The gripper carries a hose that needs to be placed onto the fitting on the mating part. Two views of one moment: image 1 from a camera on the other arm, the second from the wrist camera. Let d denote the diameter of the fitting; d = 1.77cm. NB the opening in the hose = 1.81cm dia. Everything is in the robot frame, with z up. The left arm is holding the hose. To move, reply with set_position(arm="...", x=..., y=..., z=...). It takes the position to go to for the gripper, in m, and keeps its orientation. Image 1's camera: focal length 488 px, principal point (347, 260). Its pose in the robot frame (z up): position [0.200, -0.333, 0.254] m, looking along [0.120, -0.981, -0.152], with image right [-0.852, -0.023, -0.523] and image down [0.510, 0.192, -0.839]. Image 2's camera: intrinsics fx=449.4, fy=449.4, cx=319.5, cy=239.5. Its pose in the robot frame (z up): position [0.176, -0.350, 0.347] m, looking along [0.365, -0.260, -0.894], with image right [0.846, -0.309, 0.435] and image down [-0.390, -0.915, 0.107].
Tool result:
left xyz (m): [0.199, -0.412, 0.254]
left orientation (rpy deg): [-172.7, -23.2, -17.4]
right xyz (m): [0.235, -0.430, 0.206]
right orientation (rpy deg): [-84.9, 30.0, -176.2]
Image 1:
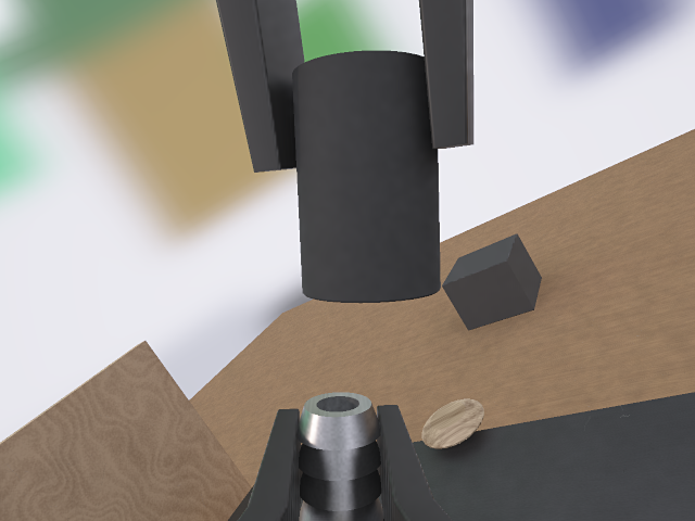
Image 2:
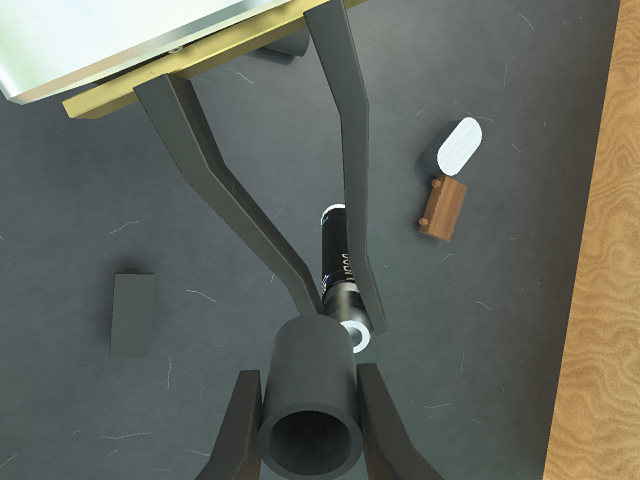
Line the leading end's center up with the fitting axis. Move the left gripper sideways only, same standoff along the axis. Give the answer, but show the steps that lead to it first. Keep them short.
Now at [0.199, -0.412, 0.254]
Move by [0.007, -0.018, 0.002]
x: 0.199 + 0.007 = 0.206
y: -0.412 - 0.018 = -0.430
z: 0.254 + 0.002 = 0.256
Final answer: set_position(arm="left", x=0.206, y=-0.430, z=0.256)

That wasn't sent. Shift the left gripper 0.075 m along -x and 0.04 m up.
set_position(arm="left", x=0.124, y=-0.412, z=0.294)
